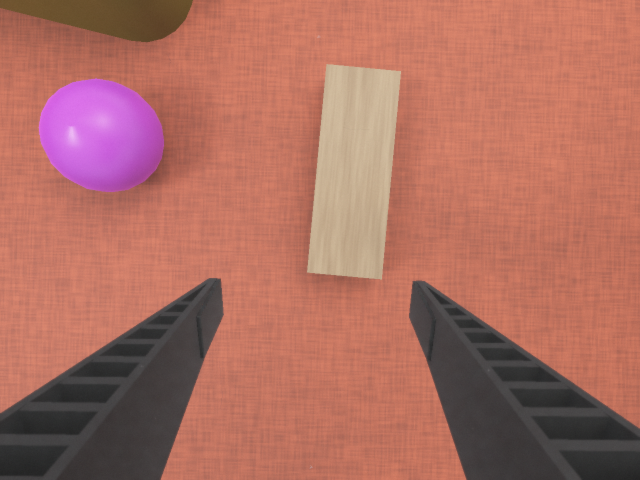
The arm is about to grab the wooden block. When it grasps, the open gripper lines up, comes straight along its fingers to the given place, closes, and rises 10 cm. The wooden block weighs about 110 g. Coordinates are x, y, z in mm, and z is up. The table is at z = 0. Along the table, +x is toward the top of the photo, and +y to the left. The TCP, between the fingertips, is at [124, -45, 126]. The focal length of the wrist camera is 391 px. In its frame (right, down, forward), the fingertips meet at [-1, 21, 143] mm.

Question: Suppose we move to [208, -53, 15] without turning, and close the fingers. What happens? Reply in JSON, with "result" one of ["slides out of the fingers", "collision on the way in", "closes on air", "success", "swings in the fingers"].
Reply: {"result": "collision on the way in"}
